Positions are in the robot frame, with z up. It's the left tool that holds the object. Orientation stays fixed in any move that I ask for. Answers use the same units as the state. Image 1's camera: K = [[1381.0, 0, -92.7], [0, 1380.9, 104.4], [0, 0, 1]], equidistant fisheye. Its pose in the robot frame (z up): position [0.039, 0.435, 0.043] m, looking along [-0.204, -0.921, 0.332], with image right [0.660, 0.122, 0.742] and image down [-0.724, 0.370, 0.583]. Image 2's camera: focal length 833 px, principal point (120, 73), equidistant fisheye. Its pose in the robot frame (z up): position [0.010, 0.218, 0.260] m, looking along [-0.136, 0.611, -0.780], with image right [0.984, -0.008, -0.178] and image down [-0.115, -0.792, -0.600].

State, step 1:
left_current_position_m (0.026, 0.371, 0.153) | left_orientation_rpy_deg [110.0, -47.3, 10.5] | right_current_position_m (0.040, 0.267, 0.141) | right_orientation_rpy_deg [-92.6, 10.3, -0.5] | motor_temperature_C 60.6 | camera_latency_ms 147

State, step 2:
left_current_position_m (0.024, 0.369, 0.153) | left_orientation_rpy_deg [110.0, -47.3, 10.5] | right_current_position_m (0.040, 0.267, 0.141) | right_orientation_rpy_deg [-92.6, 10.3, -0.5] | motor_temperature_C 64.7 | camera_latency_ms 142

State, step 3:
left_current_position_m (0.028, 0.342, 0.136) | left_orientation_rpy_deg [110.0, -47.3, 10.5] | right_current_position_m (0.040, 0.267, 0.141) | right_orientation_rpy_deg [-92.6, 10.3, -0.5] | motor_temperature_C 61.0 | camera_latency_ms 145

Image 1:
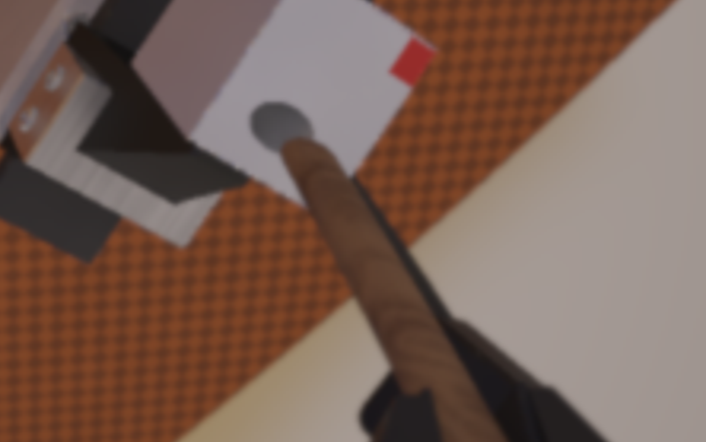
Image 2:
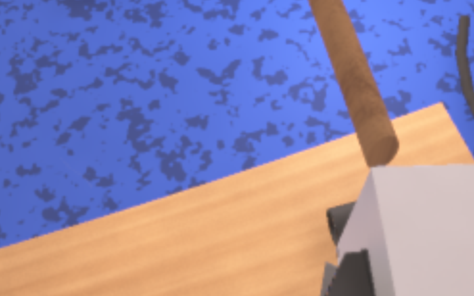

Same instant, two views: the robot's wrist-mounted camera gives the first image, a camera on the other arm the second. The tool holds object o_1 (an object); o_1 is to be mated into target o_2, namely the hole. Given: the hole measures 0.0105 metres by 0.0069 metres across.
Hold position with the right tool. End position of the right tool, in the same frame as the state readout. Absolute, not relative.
(0.040, 0.267, 0.141)
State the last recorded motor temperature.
61.0 C
